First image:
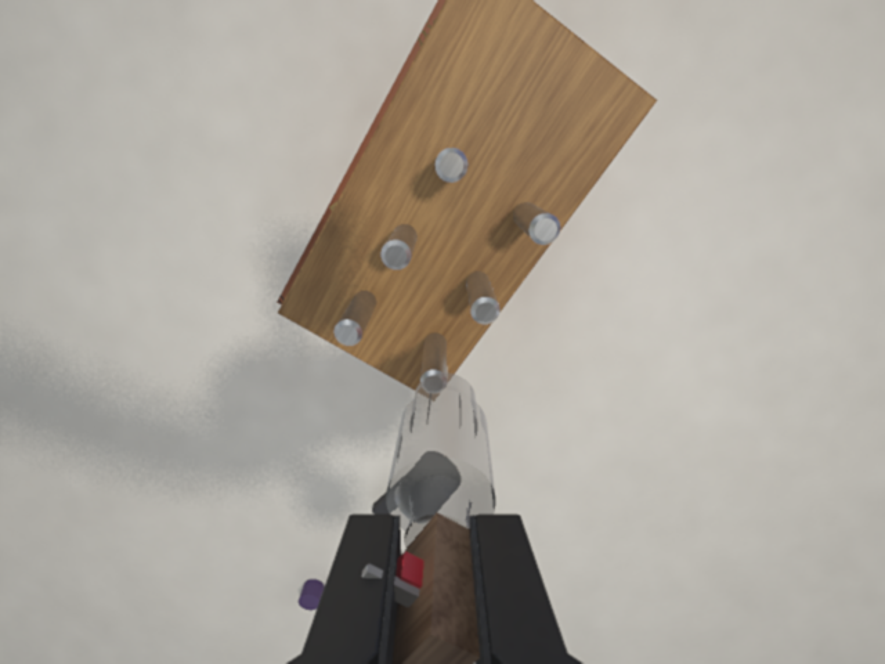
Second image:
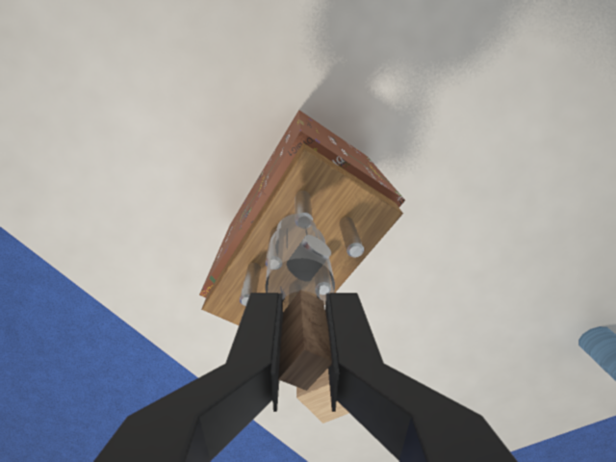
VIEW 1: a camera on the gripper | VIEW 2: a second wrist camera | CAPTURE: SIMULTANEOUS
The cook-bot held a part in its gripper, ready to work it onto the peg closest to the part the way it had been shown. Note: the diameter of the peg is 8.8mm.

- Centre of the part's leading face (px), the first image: (444, 399)
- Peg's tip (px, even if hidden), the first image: (433, 383)
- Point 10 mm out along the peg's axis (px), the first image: (432, 400)
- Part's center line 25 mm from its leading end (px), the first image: (442, 453)
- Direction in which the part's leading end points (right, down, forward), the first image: [0.04, -0.37, 0.93]
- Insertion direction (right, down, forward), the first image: [0.02, -0.36, 0.93]
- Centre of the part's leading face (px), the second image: (296, 231)
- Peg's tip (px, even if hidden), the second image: (304, 222)
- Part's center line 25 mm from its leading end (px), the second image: (298, 262)
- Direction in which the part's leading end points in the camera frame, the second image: [-0.05, -0.44, 0.90]
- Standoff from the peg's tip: 10 mm
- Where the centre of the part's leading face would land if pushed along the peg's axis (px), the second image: (296, 222)
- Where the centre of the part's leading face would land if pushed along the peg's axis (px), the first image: (444, 383)

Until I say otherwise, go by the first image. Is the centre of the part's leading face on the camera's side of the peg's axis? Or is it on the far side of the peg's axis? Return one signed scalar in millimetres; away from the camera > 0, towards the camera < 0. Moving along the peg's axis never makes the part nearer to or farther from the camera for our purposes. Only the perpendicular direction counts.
0

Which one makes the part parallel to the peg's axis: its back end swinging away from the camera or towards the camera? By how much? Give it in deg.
1° towards

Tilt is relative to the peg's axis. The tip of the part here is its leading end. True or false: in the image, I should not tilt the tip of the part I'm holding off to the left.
False

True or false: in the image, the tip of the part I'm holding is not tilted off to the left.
True

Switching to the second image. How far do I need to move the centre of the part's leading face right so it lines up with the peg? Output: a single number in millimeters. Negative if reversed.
4

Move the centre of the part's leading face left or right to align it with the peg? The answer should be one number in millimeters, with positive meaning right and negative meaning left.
4
